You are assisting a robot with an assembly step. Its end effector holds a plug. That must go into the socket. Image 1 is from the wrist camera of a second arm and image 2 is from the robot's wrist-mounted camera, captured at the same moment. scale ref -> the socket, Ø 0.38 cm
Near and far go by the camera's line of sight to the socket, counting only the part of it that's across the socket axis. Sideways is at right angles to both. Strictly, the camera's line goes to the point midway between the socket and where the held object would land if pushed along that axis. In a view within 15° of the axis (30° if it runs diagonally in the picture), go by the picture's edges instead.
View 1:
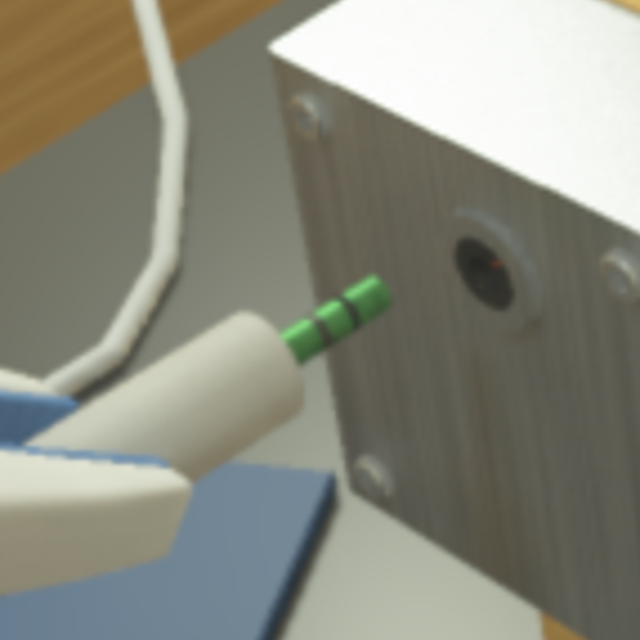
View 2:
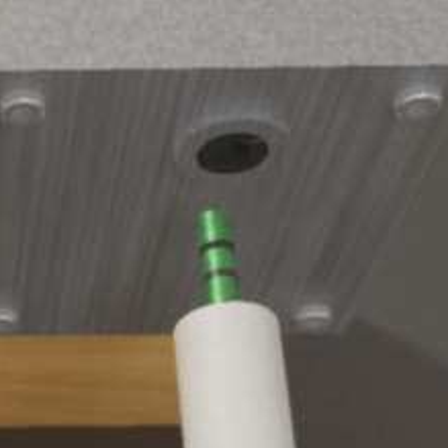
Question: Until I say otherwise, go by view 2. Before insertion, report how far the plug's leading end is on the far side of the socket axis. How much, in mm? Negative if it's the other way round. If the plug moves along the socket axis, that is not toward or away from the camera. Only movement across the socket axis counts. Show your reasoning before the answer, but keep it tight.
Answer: View 2: tip at (213, 216), socket at (232, 153)
View 1: tip at (382, 291), socket at (484, 273)
Let g be the gap along the axis, d the offset away from view 2's camera, and s the offset to the right in view 2
s ≈ -2.7 mm
In view 2 it looks 6.1 mm out along the axis: 0.83 g + 0.55 d + 0.01 s = 6.1
In view 1 it looks -4.2 mm across the axis (down is positive): 0.84 d + 0.53 s = -4.2
Solving: g = 9.6 mm, d = -3.3 mm
Answer: -3.3

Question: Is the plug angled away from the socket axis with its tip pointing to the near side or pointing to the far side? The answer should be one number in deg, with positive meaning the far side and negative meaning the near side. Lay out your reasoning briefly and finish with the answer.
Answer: If it were straight, the plug would be seen about 58° from end-on
It's seen about 55° from end-on
Its rear end leans 58 - 55 = 3° to the near side, so its tip points to the far side
Answer: 3

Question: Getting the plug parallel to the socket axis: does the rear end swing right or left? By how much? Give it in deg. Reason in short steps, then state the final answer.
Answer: Tip at (213, 216)
20 mm back along its center line: (231, 381)
If it were straight, that would be at (230, 387)
The difference has a component of 1.9 px right
At about 10.32 px/mm, that's 1.9 / 10.32 = 0.2 mm
Its rear end leans asin(0.2 / 20) = 1° that way, so its tip points left
Answer: 1° left
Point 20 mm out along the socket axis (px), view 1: (326, 390)
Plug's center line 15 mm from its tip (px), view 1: (257, 370)
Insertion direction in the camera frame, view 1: [0.68, -0.42, 0.60]
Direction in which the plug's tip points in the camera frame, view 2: [0.00, -0.89, 0.46]
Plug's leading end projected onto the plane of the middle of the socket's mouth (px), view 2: (205, 140)
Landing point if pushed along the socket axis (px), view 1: (455, 238)

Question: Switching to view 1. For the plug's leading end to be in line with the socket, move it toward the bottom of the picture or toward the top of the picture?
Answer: Down

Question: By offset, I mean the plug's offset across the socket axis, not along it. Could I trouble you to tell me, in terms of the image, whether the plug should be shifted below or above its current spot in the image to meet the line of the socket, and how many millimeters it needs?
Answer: Below, 4.2 mm
